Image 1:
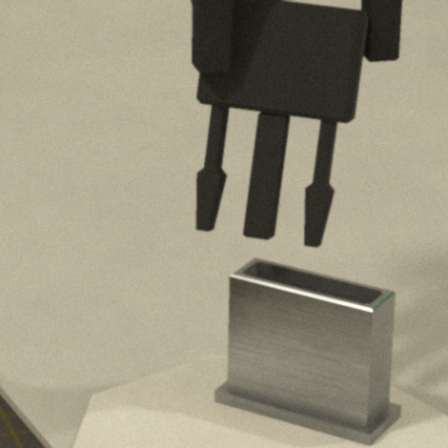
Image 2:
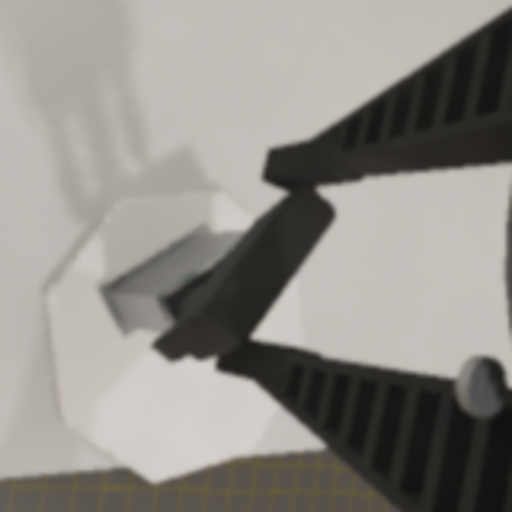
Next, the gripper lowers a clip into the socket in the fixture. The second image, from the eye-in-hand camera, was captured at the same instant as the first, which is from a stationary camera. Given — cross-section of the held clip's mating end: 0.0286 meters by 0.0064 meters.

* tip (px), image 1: (258, 237)
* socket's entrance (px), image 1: (311, 282)
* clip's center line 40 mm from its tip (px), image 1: (283, 45)
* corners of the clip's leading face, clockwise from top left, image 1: (195, 229), (201, 227), (321, 245), (317, 247)
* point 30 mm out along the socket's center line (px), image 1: (317, 146)
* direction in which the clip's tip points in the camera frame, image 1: [-0.12, 0.98, 0.14]
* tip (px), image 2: (194, 311)
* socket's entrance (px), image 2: (217, 280)
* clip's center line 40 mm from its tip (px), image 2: (256, 271)
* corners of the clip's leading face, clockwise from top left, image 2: (215, 261), (236, 279), (171, 364), (148, 346)
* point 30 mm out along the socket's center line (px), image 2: (288, 283)
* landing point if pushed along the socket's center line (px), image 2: (178, 309)
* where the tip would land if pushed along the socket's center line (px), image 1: (257, 270)
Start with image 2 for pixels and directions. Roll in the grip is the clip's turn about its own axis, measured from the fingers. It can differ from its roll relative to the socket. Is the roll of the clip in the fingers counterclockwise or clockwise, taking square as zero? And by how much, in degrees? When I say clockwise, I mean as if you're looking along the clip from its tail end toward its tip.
clockwise, 25°
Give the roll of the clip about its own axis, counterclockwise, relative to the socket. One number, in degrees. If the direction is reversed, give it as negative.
+17
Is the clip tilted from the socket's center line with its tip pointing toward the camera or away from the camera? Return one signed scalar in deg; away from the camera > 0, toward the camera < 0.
+13
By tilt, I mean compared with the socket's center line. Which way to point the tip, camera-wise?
Toward the camera.
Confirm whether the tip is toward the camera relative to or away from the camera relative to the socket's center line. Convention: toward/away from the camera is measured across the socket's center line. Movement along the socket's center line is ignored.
toward
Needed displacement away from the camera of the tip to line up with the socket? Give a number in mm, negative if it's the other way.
+10
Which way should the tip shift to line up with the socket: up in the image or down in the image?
up
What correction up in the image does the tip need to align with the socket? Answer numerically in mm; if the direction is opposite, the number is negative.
+8
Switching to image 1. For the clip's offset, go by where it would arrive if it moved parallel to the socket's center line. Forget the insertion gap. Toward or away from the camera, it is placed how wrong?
Too far away from the camera
